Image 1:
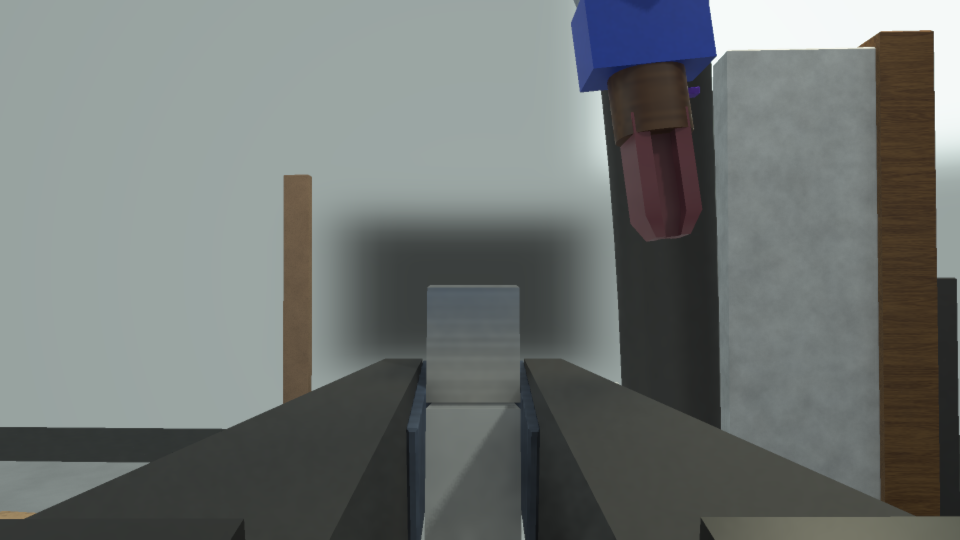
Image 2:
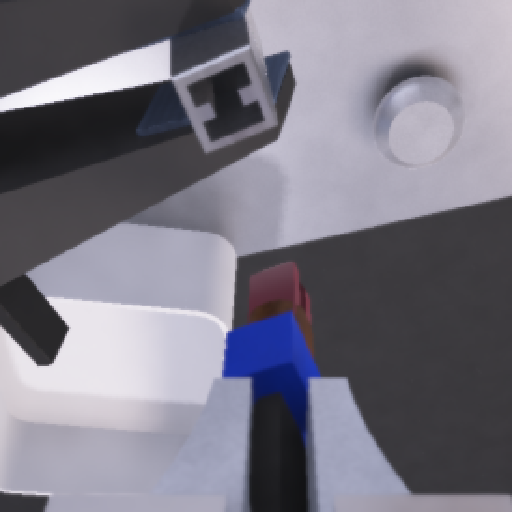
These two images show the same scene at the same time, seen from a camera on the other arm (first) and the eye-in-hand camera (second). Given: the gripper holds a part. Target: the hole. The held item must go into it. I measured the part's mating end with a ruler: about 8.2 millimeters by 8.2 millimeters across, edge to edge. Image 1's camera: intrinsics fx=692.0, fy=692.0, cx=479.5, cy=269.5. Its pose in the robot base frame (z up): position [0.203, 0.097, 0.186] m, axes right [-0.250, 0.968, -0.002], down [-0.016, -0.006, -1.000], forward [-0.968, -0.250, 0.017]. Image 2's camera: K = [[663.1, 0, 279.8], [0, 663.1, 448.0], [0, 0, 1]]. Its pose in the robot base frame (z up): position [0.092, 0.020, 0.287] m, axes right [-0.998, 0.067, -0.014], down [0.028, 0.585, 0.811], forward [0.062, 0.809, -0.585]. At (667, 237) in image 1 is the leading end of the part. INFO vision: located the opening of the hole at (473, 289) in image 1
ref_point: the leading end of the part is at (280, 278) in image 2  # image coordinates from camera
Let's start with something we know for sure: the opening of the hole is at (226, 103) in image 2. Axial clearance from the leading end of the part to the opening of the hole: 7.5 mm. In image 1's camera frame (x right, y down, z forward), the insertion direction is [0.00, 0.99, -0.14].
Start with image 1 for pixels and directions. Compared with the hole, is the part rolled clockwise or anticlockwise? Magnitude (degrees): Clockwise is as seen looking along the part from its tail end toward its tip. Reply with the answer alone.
anticlockwise, 2°
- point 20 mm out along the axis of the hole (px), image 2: (235, 172)
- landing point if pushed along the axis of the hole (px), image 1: (670, 288)
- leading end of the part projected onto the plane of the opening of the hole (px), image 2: (276, 253)

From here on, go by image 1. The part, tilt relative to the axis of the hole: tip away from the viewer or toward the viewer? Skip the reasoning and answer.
away

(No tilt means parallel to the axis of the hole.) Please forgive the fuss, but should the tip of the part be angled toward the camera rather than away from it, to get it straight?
Yes
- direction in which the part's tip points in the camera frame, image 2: [0.00, -0.73, 0.68]
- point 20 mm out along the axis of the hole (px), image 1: (473, 158)

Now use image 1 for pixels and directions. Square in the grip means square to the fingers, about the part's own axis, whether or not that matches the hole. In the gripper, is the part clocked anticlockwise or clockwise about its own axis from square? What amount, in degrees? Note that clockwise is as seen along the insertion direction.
anticlockwise, 21°
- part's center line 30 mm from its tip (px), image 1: (640, 39)
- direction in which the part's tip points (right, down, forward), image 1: [0.12, 0.99, -0.07]
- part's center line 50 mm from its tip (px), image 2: (280, 494)

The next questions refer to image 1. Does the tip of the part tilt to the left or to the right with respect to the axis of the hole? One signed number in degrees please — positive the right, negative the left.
6

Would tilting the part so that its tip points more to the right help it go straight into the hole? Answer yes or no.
no

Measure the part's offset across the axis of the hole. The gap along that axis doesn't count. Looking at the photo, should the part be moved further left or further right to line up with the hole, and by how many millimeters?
Further left, 28.4 mm

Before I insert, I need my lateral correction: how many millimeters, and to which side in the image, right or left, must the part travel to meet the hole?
28.4 mm, left

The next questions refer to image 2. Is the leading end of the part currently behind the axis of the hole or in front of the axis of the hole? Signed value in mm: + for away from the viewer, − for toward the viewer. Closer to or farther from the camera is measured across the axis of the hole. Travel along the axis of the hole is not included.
28.1
